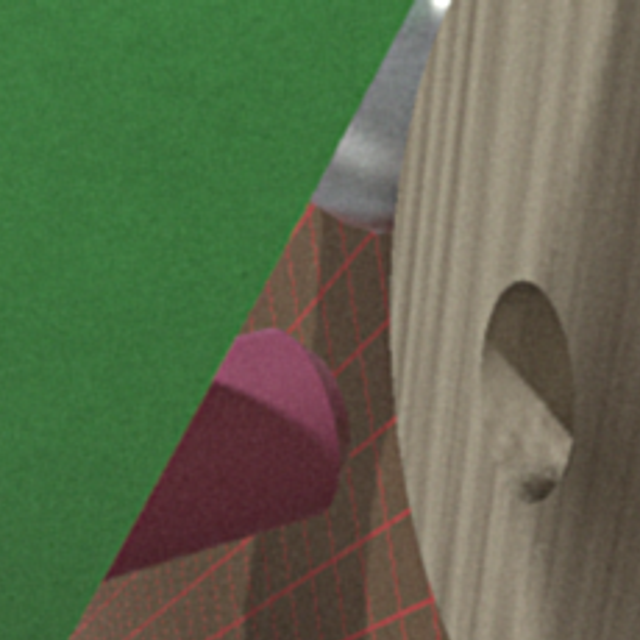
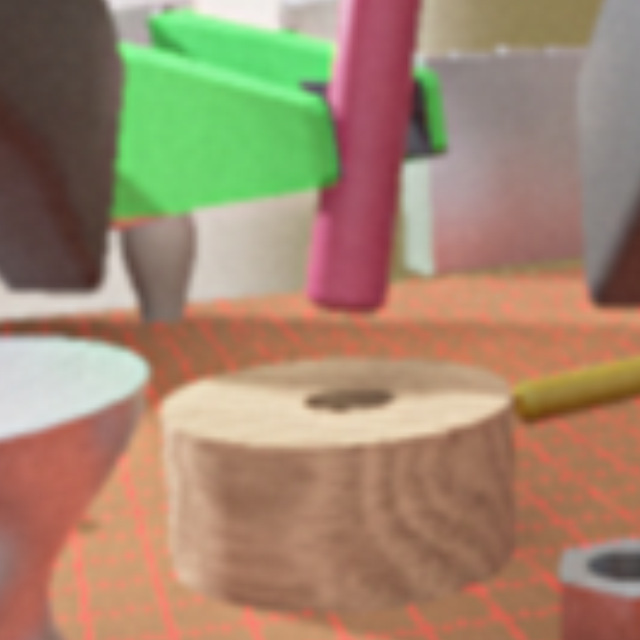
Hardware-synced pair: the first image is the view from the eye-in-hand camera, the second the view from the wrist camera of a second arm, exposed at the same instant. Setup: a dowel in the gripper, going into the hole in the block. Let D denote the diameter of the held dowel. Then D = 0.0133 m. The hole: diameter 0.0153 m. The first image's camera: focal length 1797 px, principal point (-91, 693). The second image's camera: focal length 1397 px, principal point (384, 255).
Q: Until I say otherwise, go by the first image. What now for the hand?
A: Swing the dowel's rear end 10° toward the top of the picture and 8° to the far side, pivoting on its tip. Then guide it straight in.
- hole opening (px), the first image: (524, 392)
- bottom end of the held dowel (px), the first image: (316, 415)
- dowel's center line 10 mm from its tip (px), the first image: (184, 455)
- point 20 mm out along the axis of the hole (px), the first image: (242, 423)
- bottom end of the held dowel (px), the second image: (345, 312)
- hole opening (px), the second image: (349, 400)
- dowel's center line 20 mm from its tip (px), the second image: (359, 189)
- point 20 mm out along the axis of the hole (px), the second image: (343, 279)
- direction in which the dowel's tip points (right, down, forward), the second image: [-0.12, 0.99, 0.01]
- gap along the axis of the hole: 14.7 mm
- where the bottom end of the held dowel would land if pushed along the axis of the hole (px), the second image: (349, 400)
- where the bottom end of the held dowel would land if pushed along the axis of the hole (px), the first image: (523, 393)
